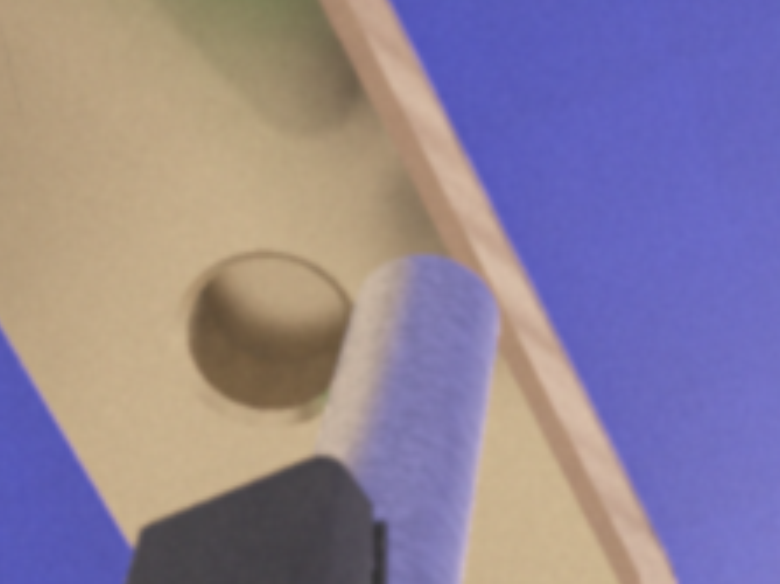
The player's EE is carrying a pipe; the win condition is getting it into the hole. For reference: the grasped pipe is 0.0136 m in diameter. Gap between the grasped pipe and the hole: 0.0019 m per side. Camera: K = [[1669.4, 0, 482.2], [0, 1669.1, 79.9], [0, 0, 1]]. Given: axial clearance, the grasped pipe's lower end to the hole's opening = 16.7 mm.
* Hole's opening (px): (267, 340)
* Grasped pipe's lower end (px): (426, 316)
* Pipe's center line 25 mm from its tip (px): (389, 493)
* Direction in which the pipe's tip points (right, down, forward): [0.09, -0.44, 0.89]
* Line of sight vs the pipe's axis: 35.2 deg
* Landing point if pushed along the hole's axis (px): (433, 252)
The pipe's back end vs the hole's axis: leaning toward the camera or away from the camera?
Away
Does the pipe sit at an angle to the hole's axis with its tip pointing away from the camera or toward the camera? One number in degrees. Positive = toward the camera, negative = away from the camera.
12.2
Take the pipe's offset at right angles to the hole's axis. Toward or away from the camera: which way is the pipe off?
Toward the camera
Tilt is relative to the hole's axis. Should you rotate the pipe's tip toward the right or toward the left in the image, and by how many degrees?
Toward the left, 2.4°
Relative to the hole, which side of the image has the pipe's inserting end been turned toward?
Right
